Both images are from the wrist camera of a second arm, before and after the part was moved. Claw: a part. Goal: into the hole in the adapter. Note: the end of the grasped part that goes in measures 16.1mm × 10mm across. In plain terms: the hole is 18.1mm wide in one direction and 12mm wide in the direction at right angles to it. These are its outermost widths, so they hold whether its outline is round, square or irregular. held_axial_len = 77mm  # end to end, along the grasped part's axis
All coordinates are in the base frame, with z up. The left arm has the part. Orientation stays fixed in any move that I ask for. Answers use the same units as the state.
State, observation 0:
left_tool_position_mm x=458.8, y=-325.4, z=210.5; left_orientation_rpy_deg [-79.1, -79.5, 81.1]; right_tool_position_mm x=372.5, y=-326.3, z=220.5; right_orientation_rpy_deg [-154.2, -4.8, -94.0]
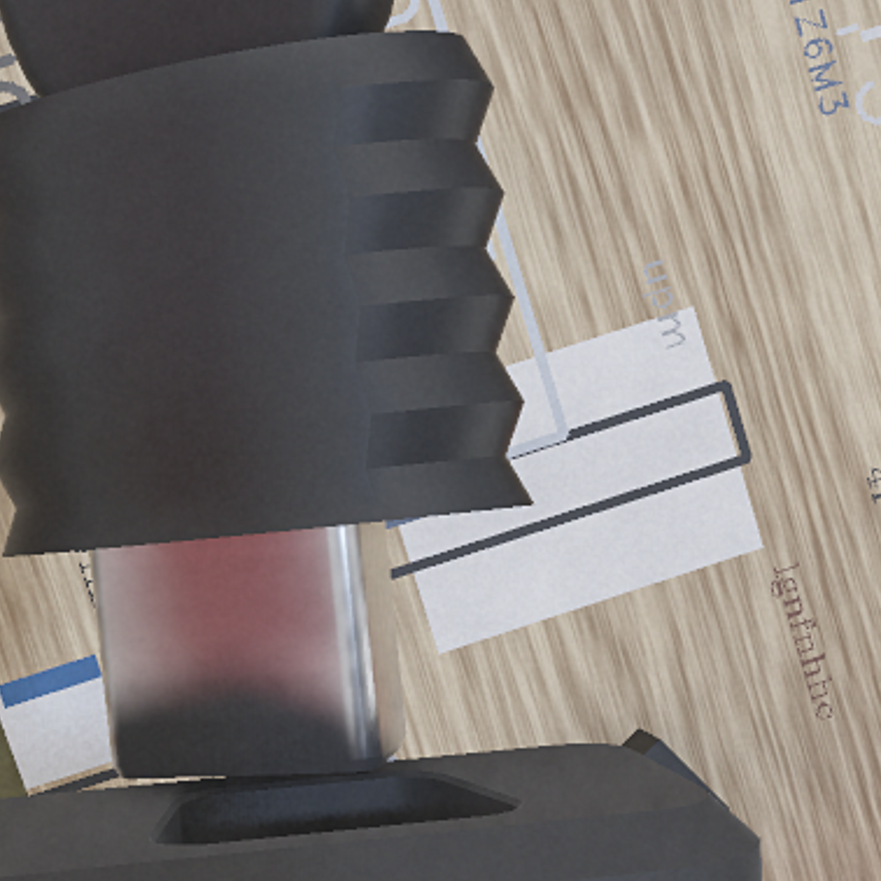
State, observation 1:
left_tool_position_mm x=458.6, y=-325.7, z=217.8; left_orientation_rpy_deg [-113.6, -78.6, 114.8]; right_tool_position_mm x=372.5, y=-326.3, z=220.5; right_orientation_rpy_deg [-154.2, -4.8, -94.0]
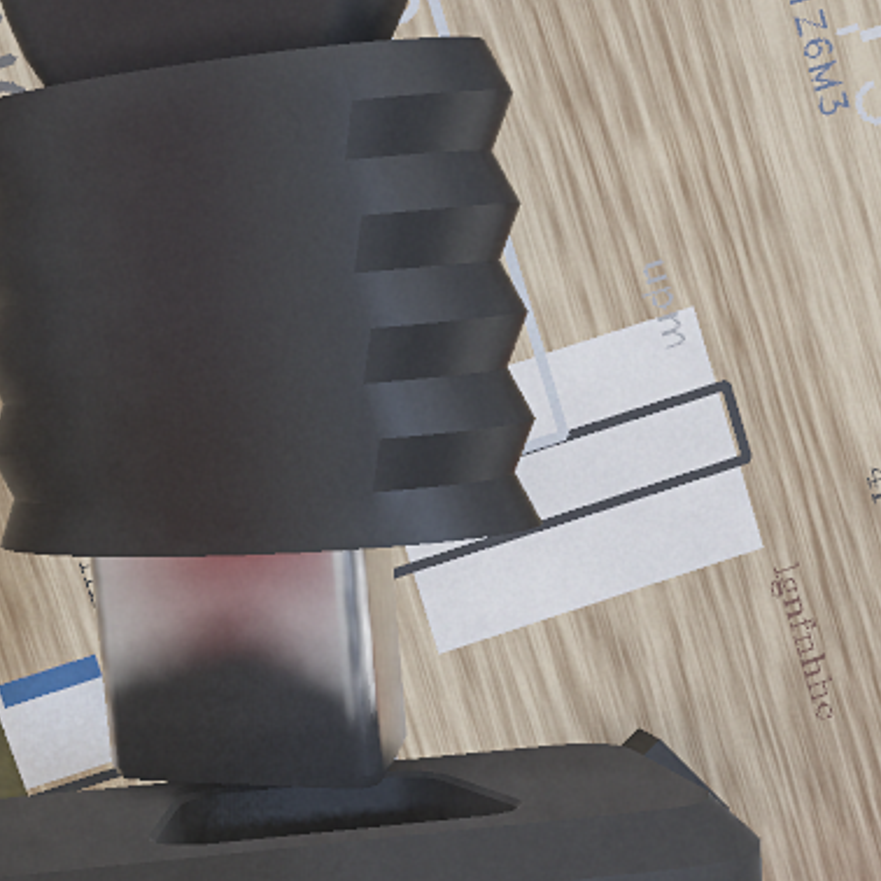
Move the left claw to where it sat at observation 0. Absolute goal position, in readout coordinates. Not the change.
x=458.8, y=-325.4, z=210.5
